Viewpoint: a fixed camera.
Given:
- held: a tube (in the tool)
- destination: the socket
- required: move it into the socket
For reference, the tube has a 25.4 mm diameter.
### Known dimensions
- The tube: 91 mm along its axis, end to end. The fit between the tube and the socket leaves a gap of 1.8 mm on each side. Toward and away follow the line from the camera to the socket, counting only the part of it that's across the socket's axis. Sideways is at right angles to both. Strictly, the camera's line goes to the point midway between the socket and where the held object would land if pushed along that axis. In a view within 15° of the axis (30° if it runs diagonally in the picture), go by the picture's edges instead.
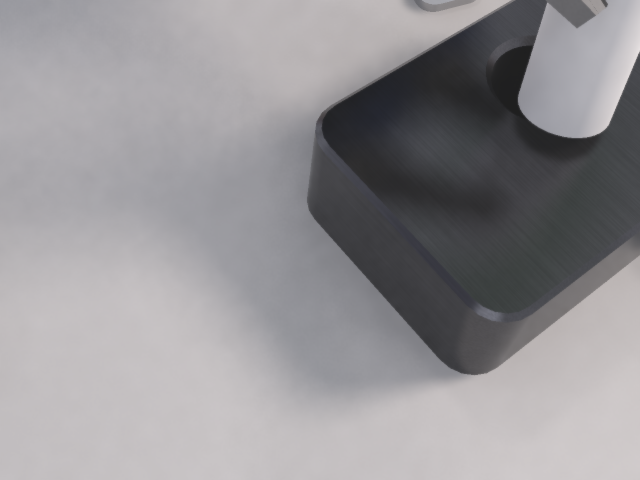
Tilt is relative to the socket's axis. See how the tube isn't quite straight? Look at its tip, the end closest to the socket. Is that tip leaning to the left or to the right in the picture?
Right
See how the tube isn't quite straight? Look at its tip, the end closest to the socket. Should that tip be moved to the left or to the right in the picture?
Left
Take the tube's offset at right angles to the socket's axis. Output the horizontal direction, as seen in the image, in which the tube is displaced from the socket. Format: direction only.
right
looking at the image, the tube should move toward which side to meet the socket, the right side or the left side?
the left side
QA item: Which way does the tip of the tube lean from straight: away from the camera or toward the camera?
The tip leans 11° toward the camera.
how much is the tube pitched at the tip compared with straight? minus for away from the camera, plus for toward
+11°
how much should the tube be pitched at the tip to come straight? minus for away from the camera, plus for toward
-11°
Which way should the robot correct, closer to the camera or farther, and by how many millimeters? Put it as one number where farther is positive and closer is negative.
+9 mm
